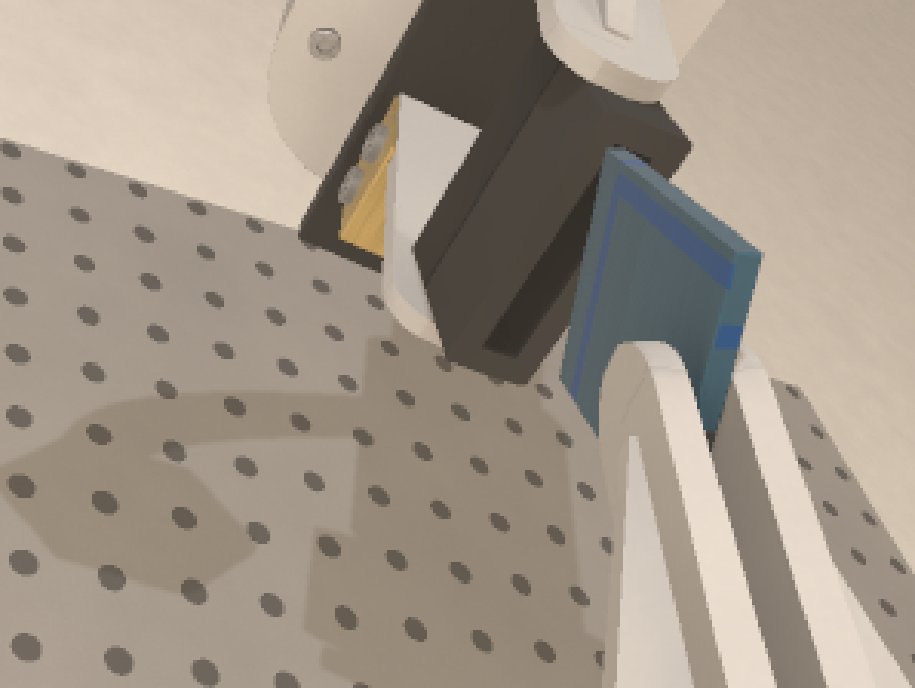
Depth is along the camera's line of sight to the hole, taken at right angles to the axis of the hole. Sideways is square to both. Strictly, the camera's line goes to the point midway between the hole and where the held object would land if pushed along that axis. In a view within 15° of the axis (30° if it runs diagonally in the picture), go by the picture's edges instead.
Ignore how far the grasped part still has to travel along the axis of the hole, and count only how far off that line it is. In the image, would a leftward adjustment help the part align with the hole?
Yes

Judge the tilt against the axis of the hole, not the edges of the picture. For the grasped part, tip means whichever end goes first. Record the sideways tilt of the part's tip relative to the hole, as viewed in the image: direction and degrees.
Left, 5°

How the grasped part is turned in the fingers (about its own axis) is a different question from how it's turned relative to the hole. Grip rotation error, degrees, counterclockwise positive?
-5°

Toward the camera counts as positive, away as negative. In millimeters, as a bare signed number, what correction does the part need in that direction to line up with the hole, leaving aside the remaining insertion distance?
-1.3

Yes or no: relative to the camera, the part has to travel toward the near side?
No

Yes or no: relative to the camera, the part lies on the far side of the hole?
No

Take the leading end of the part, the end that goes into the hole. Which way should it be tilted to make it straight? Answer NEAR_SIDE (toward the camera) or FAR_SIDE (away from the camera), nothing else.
NEAR_SIDE

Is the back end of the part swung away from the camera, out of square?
No

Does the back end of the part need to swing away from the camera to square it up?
Yes

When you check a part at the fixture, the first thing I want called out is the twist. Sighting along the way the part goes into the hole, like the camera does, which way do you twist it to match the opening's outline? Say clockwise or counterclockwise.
clockwise
